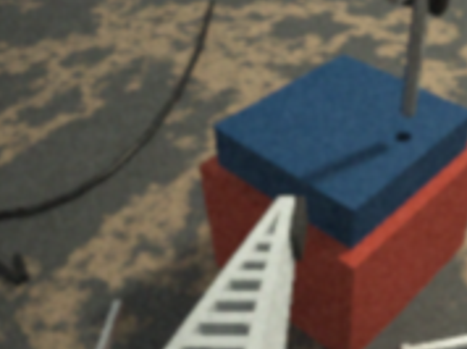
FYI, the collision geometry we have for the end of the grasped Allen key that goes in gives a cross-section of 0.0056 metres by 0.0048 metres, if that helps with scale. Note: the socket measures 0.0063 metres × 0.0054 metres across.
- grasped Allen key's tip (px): (407, 113)
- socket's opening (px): (402, 136)
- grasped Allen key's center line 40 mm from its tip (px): (421, 5)
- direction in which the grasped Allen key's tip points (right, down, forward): [-0.08, 0.73, 0.68]
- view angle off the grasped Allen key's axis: 53°
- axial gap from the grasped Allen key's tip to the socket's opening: 10 mm
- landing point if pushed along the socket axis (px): (404, 138)
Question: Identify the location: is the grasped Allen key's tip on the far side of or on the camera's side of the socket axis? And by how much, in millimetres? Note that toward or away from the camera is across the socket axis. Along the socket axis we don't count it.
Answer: camera's side, 1 mm
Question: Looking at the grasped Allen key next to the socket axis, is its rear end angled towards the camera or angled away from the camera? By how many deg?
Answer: towards, 3°
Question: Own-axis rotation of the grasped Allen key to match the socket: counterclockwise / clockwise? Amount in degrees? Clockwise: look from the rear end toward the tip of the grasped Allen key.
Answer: Hard to tell from this view: somewhere between 39° clockwise and 25° counterclockwise. A closer look or another angle would help.
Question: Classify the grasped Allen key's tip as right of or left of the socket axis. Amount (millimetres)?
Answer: right, 1 mm
